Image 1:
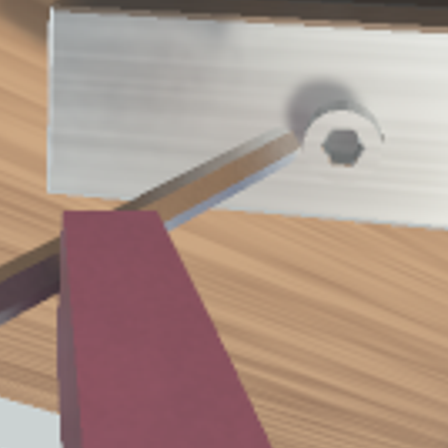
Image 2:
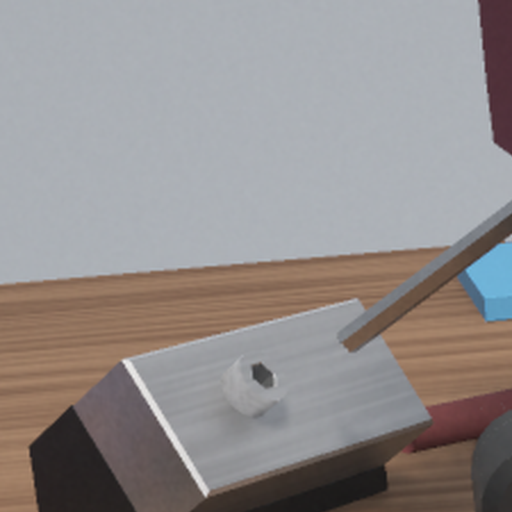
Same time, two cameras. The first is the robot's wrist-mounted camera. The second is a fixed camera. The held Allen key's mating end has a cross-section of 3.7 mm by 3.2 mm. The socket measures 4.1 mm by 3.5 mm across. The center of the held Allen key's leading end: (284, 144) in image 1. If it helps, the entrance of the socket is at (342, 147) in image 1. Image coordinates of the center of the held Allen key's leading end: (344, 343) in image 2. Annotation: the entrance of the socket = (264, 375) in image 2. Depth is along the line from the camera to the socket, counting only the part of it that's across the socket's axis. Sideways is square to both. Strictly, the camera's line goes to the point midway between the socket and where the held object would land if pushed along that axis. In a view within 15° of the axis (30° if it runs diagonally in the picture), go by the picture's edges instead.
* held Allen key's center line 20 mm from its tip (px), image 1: (182, 198)
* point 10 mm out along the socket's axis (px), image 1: (340, 173)
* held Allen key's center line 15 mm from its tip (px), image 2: (430, 279)
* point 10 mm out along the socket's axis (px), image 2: (306, 337)
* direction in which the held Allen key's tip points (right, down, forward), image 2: [-0.80, 0.55, 0.25]
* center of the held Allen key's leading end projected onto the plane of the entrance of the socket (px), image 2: (299, 384)
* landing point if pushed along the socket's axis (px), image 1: (291, 119)
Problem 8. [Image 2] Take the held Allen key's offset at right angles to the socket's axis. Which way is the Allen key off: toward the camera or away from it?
Away from the camera, 4 mm.
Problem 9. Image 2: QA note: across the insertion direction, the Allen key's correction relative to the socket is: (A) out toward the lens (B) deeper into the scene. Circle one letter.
A
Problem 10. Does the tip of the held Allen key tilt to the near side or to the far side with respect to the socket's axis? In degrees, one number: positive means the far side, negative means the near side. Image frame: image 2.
-22
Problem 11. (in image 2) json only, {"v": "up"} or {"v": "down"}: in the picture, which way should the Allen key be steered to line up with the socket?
{"v": "up"}
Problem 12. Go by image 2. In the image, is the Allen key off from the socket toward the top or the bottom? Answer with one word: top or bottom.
bottom
